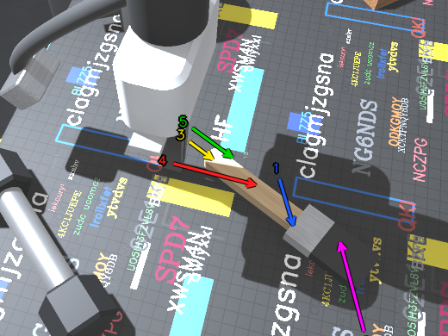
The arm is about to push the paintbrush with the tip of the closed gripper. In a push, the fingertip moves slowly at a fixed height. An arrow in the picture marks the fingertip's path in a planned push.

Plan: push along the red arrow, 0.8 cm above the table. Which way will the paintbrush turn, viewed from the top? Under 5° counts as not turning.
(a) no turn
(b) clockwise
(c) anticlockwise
b
